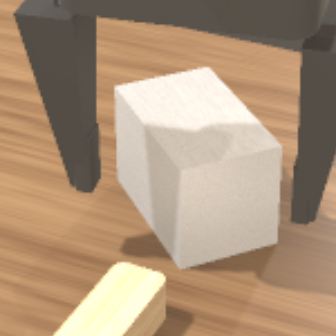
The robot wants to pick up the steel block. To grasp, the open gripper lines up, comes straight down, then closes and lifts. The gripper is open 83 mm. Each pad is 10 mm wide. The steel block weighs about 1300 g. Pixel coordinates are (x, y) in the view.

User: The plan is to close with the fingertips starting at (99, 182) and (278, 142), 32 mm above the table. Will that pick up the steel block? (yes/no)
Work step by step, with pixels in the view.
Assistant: Way in: clear.
The fingers overlap it by 18 mm from their tips.
Width at the pads: 45 mm
Once gripped, the pads press on it head-on.
Weight: about 1300 g
Center of mass: (194, 163), 8 mm horizontally from the middle of where it's gripped
The pads can hold that.
Answer: yes
